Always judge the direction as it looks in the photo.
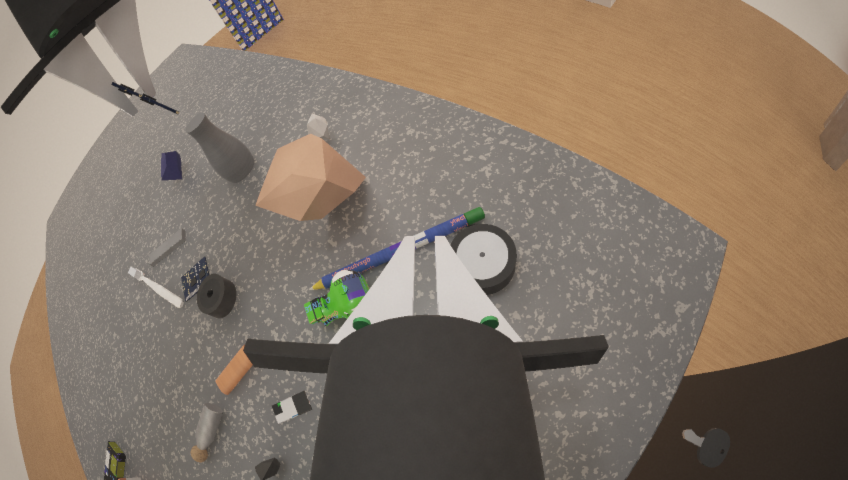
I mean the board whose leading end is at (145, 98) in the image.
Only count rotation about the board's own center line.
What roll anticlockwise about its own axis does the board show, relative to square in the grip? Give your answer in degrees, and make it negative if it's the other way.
24
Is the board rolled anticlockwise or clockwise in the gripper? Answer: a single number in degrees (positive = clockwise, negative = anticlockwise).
-24
